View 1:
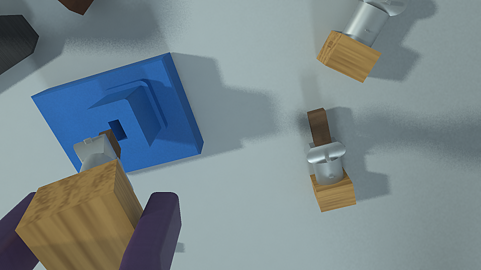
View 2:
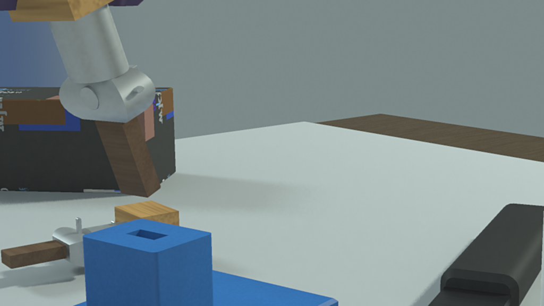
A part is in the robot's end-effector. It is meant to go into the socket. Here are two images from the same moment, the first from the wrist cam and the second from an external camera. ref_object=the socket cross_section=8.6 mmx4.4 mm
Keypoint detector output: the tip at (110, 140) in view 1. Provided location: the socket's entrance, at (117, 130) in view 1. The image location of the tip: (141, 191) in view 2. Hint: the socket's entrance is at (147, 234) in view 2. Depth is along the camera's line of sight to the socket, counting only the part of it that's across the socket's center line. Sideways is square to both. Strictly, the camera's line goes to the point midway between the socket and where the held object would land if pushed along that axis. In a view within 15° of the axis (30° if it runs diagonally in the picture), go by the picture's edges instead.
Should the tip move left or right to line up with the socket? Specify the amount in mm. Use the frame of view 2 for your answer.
Right, 0.8 mm

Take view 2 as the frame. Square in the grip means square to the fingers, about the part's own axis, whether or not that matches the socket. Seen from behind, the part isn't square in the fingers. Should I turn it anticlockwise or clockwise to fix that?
clockwise

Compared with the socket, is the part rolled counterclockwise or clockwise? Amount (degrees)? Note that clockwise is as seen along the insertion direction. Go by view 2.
Clockwise, 1.8°

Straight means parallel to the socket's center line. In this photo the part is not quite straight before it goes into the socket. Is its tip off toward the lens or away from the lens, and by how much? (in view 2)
Away from the lens, 12.4°

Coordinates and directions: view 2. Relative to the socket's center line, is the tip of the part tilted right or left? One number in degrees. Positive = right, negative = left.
15.5

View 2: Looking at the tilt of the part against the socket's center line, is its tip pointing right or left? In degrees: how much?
Right, 15.5°
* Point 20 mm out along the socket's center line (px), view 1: (94, 155)
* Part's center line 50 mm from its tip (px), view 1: (94, 228)
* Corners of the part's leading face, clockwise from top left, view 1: (99, 132), (111, 128), (120, 147), (109, 151)
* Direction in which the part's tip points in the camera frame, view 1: [-0.33, -0.35, 0.88]
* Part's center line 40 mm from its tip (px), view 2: (77, 13)
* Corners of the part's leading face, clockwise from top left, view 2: (122, 193), (135, 184), (160, 188), (147, 197)
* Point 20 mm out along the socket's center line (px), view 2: (143, 142)
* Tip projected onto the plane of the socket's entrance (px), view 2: (143, 236)
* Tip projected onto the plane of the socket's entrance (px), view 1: (120, 129)
